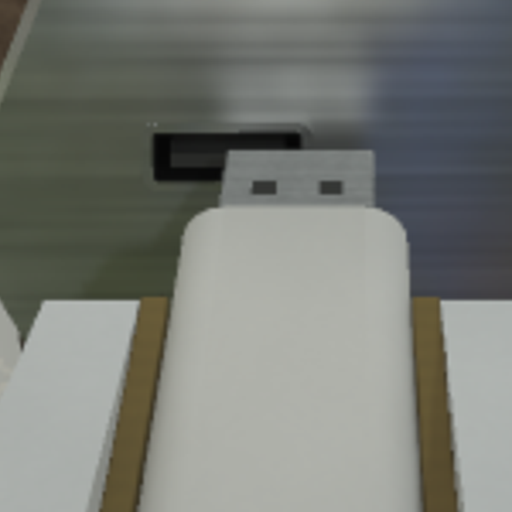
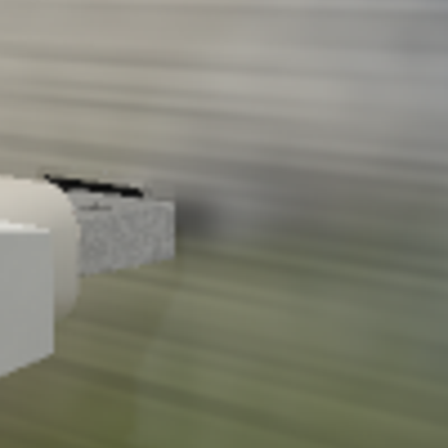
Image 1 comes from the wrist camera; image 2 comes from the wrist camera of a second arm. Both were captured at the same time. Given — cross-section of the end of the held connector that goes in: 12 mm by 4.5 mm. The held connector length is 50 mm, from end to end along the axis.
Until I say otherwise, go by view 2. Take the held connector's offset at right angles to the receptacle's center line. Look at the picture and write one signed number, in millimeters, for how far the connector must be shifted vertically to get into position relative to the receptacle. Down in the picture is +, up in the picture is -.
-2 mm
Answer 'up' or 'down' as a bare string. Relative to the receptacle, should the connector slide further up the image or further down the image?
up
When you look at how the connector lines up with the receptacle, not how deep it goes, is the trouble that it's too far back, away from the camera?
No
